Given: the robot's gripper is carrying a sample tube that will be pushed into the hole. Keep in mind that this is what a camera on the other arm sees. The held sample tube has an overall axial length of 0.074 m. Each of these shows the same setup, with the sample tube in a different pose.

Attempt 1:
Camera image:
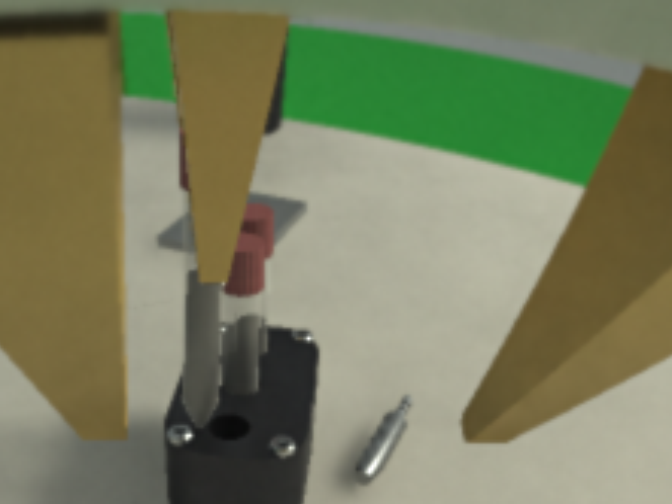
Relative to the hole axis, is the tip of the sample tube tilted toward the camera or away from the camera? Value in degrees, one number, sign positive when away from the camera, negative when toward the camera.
-1
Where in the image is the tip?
[199, 425]

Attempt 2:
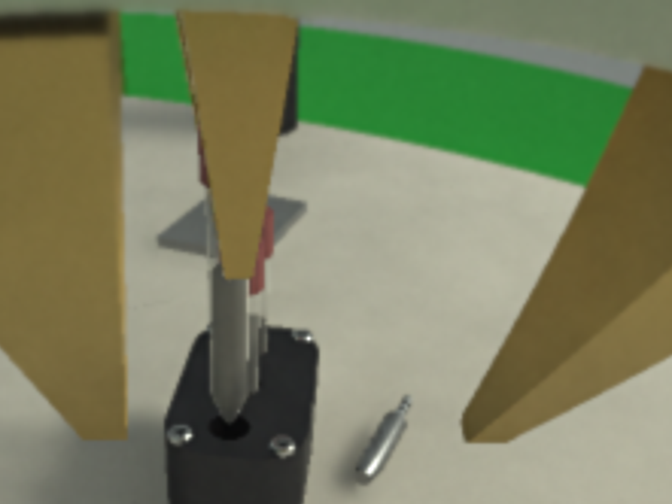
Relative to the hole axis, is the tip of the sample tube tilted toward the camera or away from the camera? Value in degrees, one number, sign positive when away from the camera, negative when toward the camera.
0
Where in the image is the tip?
[229, 420]

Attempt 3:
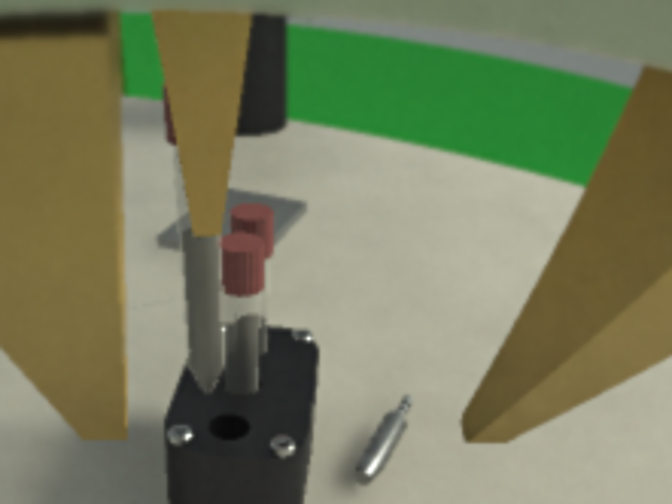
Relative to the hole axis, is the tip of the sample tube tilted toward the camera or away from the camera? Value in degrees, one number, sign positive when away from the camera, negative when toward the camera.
-2
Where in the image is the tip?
[207, 391]
